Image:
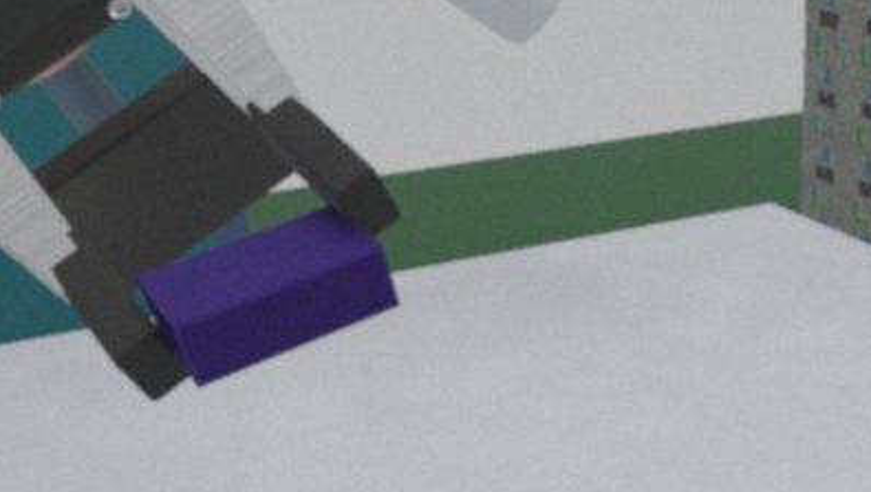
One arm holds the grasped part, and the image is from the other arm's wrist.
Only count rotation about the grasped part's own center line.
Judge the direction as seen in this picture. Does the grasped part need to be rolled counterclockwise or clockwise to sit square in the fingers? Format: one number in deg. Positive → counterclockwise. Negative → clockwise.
17

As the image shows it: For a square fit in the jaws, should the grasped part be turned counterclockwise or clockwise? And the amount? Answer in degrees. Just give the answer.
Counterclockwise, 17°

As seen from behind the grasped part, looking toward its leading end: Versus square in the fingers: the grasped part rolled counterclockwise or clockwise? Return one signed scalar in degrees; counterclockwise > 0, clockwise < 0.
17

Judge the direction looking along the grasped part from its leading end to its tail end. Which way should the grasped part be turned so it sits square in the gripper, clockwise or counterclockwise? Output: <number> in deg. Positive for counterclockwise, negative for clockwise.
17
